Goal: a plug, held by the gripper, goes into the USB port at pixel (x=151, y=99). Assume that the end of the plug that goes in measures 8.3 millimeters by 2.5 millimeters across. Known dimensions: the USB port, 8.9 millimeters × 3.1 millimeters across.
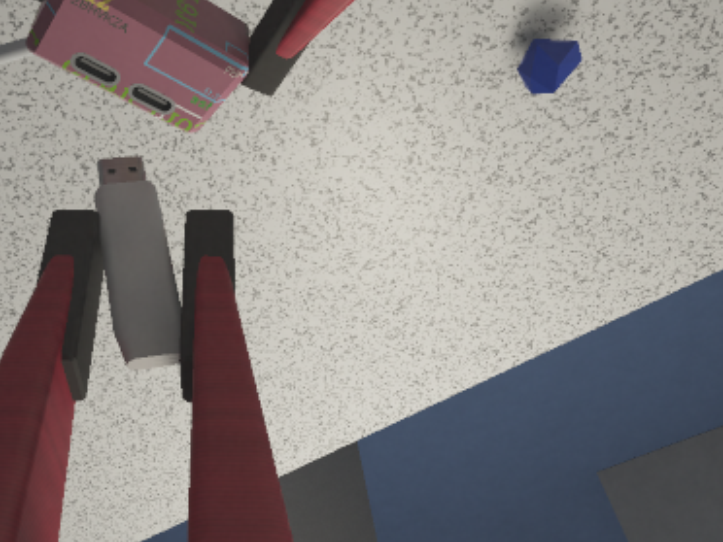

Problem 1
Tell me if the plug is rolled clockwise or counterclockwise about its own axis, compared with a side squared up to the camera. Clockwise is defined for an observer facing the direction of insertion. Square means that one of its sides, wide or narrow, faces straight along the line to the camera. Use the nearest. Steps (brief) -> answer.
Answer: Across its tip, its midline runs from (96, 163) to (142, 159)
Square to the camera, that would run from (96, 164) to (142, 157)
So it's rolled about 7° clockwise
Answer: Clockwise

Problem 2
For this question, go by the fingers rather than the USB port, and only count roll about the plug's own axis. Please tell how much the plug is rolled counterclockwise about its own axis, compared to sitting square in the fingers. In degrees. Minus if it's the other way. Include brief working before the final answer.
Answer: Across its tip, its midline runs from (96, 163) to (142, 159)
Square in the fingers, that would run from (96, 164) to (142, 157)
So it's rolled about 7° clockwise
Answer: -7

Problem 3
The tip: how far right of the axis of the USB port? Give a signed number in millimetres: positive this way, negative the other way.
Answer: -3.9

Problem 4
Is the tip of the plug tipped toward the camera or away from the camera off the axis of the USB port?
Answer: Toward

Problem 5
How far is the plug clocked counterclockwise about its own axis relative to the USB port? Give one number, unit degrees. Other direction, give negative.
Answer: 27

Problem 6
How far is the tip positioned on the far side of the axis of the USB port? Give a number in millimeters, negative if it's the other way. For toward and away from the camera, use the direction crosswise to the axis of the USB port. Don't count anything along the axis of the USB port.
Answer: -4.6

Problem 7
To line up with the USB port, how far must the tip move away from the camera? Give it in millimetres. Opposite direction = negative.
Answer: 4.6

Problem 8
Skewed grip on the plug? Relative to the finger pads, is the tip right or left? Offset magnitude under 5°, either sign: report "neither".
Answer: Left

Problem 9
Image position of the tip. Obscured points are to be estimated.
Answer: (119, 161)

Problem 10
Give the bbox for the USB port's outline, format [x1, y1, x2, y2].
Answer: [132, 86, 171, 111]

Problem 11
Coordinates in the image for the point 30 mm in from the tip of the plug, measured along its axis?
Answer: (145, 306)

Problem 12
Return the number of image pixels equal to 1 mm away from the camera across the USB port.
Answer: 3.8

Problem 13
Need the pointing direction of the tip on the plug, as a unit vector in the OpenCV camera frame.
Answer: [-0.19, -0.79, 0.58]

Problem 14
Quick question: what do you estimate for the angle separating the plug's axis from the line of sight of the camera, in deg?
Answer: 49°

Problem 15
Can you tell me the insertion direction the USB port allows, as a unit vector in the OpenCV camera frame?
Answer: [0.07, -0.75, 0.65]

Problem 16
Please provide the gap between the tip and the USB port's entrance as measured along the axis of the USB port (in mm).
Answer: 23.9 mm

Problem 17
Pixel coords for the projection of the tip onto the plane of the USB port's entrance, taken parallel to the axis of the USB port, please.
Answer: (136, 77)

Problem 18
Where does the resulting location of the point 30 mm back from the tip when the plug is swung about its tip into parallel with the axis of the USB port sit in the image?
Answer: (92, 300)
